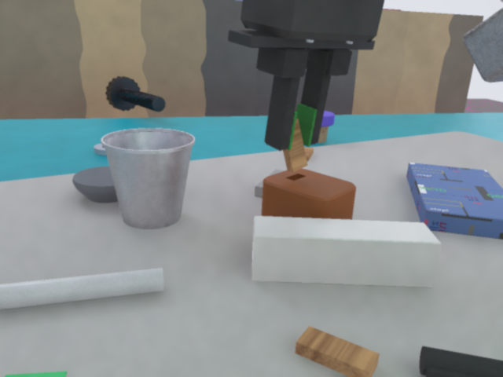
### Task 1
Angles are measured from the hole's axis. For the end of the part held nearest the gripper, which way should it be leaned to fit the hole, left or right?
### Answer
right

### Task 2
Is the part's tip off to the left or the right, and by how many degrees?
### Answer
The right, 16°
